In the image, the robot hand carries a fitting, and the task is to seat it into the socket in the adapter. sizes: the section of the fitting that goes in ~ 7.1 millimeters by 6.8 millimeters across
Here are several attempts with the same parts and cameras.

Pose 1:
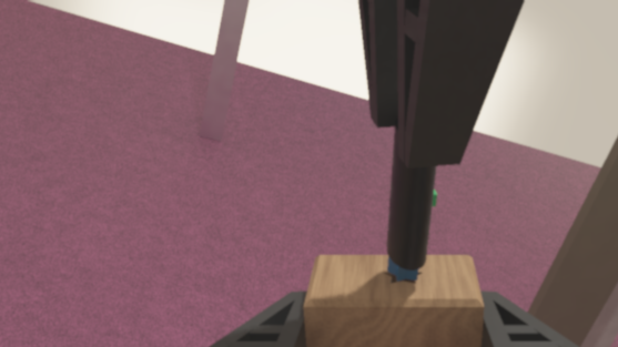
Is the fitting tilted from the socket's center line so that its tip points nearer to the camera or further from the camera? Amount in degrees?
Further, 7°

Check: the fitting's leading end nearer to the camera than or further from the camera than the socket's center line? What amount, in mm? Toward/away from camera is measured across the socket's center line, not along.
Nearer, 0.3 mm

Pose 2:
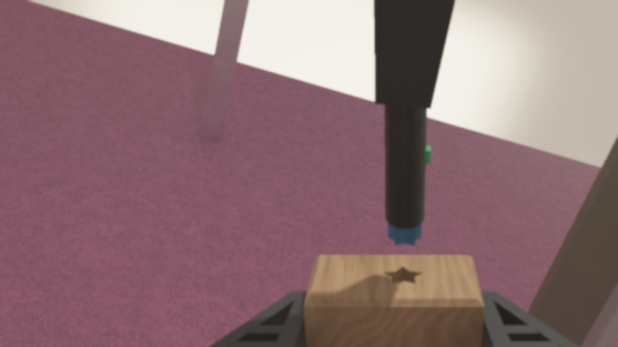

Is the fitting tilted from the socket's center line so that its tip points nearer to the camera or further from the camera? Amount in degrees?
0°

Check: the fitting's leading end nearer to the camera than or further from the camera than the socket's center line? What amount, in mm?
Further, 0.4 mm

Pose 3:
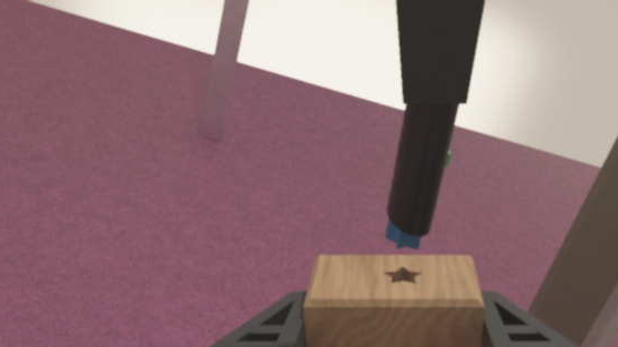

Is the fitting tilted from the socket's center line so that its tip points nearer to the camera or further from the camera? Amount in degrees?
Further, 7°

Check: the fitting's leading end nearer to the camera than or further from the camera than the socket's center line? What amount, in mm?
Nearer, 9.6 mm

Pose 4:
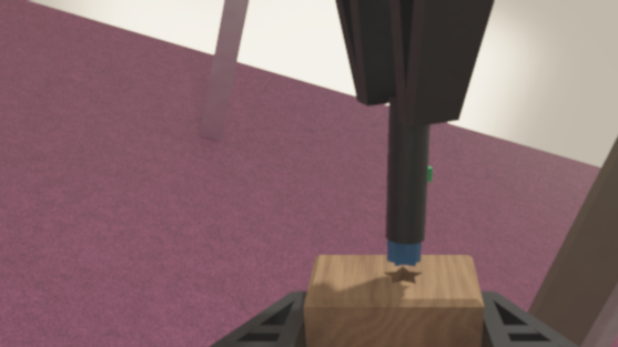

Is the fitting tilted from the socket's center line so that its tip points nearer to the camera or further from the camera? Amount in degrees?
Nearer, 12°

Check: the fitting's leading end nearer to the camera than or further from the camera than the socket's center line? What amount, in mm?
Nearer, 3.8 mm

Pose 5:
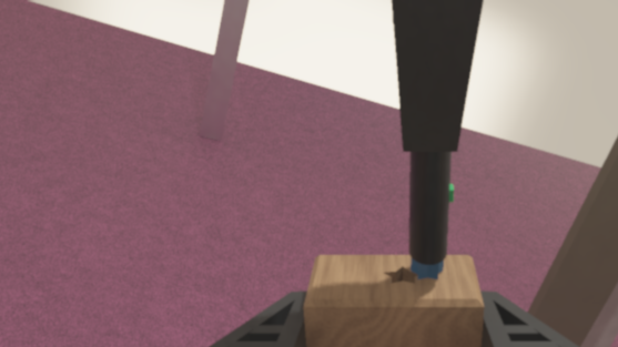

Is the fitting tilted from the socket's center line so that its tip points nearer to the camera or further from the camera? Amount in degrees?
0°

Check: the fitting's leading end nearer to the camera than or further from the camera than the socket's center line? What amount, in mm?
Further, 0.8 mm

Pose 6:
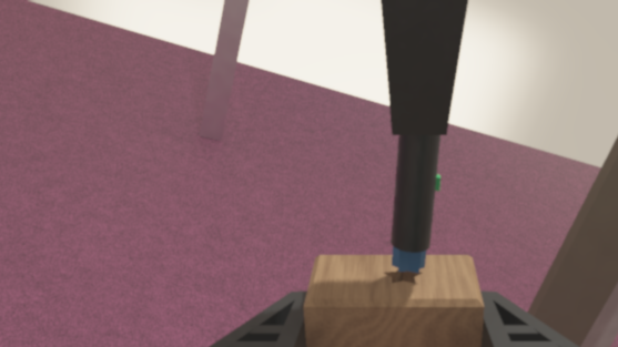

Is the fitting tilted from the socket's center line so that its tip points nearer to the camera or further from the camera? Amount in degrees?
Nearer, 9°

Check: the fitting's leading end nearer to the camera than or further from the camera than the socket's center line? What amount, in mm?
Nearer, 3.1 mm

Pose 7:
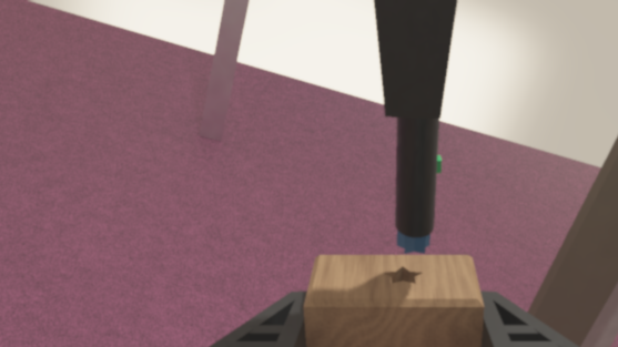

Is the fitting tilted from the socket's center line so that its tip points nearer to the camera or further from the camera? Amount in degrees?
0°

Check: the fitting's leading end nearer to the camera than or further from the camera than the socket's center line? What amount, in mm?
Further, 0.8 mm

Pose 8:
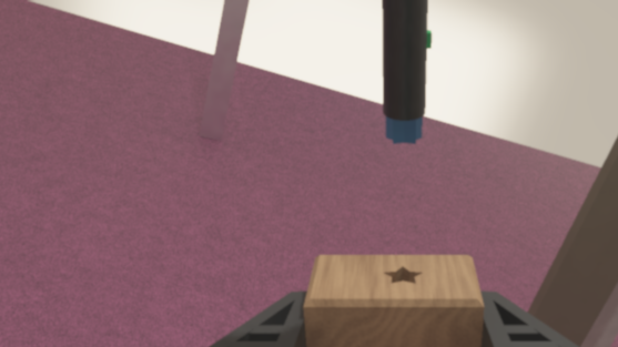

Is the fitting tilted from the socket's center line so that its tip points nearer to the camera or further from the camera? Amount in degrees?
0°

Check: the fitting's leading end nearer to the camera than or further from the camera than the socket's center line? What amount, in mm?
0.0 mm
